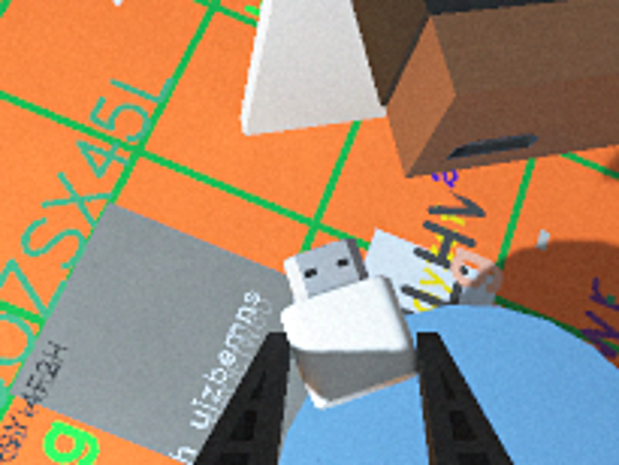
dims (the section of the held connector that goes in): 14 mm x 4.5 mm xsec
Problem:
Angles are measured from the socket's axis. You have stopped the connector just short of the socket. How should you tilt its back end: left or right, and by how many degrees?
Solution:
Left, 6°
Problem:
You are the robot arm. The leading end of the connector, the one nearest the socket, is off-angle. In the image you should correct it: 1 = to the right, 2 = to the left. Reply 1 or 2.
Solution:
1
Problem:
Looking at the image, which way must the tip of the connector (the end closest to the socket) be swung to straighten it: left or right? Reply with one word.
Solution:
right
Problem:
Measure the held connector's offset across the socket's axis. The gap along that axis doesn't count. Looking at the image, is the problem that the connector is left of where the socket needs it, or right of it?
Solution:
It's left of it.
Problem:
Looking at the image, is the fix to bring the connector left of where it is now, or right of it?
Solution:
The fix is to bring it right.
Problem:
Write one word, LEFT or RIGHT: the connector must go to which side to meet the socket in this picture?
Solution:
RIGHT
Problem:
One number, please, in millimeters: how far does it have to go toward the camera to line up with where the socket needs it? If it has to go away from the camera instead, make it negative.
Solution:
+22.0 mm
